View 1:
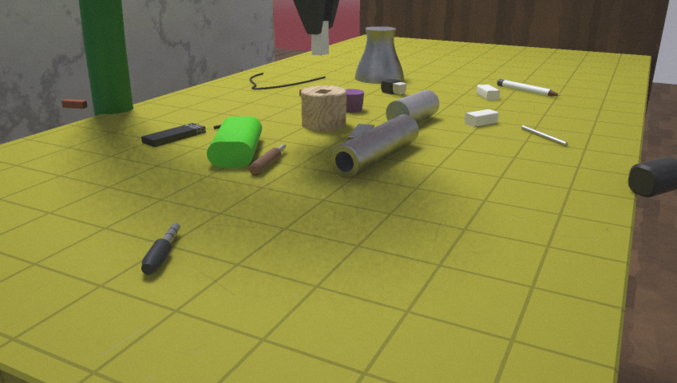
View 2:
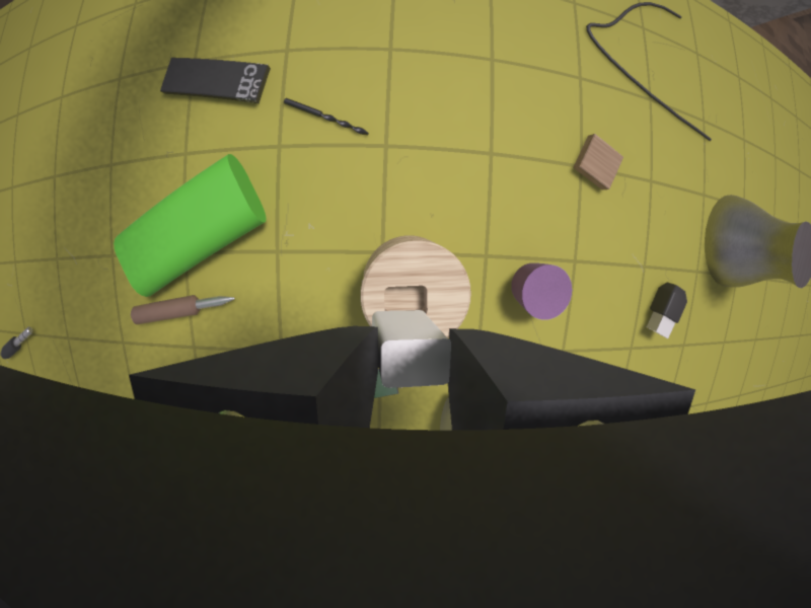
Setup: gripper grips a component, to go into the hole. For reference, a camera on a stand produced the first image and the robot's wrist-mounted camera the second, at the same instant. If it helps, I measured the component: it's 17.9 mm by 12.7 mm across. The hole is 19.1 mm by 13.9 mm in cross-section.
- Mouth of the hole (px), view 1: x=323, y=91
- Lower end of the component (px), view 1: x=320, y=54
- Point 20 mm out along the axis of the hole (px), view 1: x=323, y=73
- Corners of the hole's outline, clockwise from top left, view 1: x=313, y=92, x=321, y=89, x=332, y=90, x=325, y=93
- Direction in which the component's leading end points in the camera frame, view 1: [0.00, 0.95, 0.30]
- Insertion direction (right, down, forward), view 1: [0.00, 0.92, 0.38]
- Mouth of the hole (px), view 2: x=406, y=301
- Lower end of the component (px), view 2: x=398, y=329
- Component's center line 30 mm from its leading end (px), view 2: x=414, y=358
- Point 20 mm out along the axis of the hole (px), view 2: x=410, y=313
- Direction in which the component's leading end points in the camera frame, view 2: [-0.15, -0.20, 0.97]
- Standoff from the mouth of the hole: 40.7 mm
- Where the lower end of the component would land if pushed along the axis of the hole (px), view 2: x=392, y=301
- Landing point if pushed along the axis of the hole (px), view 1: x=320, y=92

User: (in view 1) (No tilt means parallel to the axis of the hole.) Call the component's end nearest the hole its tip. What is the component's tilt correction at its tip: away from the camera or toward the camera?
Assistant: The tip needs 5° away from the camera.

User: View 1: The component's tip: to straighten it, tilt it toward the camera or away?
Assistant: Away, by 5°.

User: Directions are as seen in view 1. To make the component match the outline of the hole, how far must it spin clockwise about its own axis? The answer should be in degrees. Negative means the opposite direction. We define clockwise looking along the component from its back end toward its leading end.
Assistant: -3

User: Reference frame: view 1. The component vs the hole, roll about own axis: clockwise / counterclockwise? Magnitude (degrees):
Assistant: Clockwise, 3 degrees

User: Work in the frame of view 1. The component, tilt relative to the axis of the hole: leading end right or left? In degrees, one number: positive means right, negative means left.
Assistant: 0

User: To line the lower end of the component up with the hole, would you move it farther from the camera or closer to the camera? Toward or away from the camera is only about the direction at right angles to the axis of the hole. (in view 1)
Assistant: Farther

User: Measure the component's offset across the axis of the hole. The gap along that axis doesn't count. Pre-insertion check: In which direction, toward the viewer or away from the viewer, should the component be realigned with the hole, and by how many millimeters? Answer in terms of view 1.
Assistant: Away from the viewer, 5.1 mm
